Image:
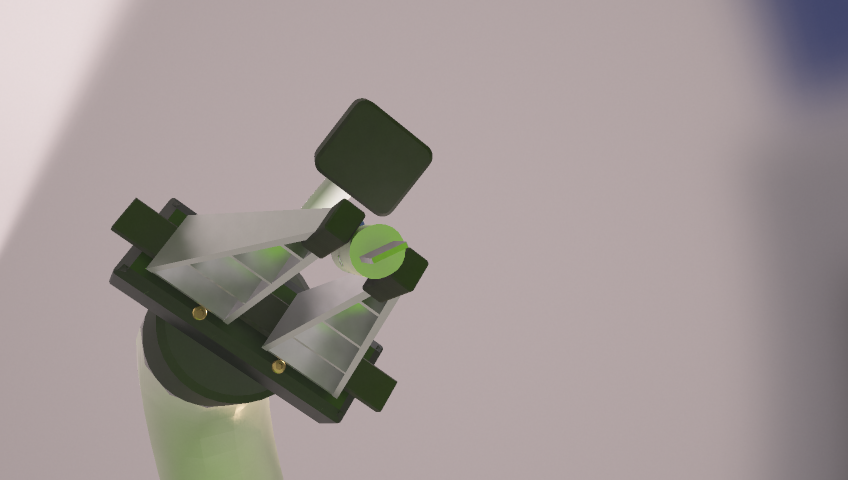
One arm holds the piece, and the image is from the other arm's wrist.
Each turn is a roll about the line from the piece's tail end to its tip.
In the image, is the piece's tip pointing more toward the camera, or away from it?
Toward
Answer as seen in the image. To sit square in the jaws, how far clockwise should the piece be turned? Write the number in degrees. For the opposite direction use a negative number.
-29
